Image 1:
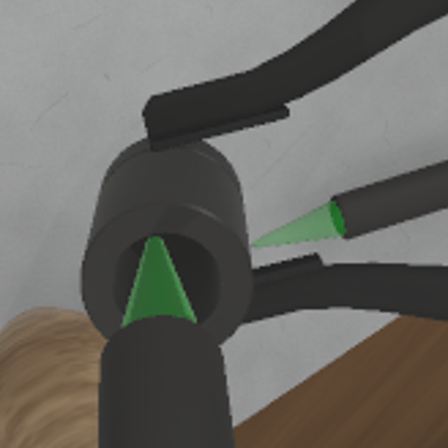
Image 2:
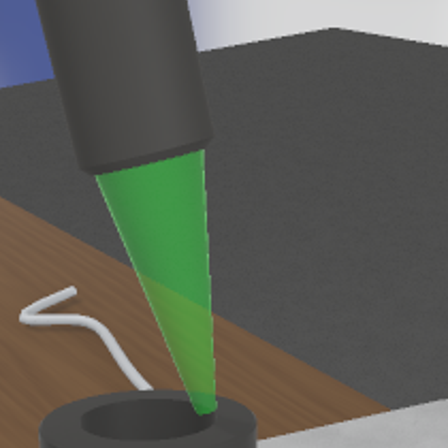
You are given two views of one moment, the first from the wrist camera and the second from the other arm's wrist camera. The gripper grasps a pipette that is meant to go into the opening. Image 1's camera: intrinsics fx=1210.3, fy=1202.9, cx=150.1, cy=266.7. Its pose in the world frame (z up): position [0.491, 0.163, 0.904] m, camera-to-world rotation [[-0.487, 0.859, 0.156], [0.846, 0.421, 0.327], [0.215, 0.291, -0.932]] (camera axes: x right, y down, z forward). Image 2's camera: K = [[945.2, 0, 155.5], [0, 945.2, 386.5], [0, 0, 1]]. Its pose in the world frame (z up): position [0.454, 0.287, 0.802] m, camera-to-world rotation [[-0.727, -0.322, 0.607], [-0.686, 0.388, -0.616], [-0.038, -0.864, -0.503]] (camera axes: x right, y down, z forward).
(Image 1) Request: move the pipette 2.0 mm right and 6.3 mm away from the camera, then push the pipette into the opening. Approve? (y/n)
No. Tilt the pipette's back end 3.9 deg left and 10.7 deg towards the camera, pivoting on its tip. Then make that move, and push it straight in.
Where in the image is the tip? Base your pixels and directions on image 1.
(154, 243)
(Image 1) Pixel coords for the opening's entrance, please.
(166, 284)
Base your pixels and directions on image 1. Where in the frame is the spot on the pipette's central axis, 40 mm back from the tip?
(165, 423)
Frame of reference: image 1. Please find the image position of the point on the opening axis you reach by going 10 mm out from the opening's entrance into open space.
(165, 311)
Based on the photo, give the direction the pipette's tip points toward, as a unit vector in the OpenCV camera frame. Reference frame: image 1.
[-0.03, -0.52, 0.85]
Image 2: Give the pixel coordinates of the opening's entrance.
(147, 418)
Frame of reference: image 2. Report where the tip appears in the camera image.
(206, 410)
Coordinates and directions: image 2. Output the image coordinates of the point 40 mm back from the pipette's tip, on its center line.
(121, 46)
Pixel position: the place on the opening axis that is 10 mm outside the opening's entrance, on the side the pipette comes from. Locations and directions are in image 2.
(144, 332)
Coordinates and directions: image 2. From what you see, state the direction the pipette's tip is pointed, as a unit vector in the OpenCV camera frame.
[0.23, 0.93, 0.27]
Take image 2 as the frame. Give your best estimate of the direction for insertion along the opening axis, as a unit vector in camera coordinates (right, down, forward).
[0.03, 0.96, 0.27]
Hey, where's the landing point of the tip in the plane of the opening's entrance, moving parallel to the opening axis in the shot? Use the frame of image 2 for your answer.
(206, 416)
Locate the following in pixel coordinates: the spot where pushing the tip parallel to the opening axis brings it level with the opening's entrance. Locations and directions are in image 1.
(154, 242)
